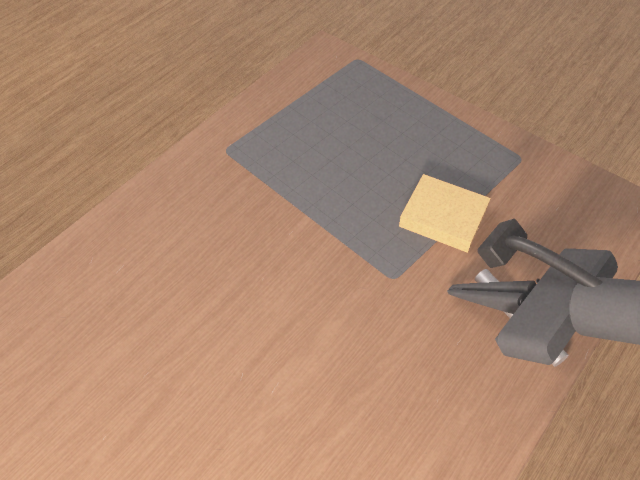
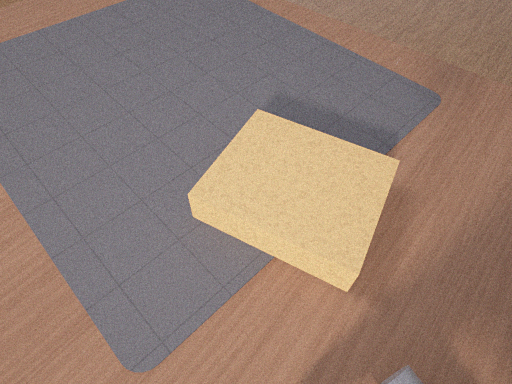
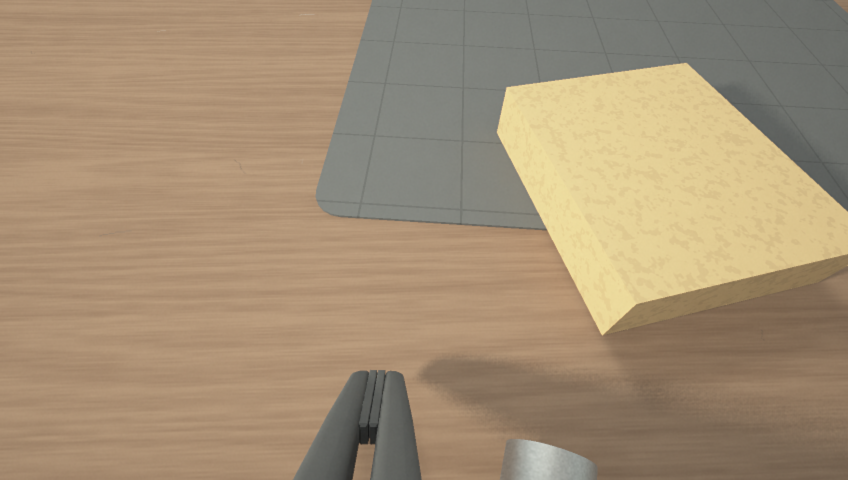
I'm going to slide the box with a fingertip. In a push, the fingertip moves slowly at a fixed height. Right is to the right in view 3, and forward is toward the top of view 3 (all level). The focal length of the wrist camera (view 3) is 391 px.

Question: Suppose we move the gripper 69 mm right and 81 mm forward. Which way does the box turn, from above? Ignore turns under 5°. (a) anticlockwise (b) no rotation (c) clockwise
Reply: c
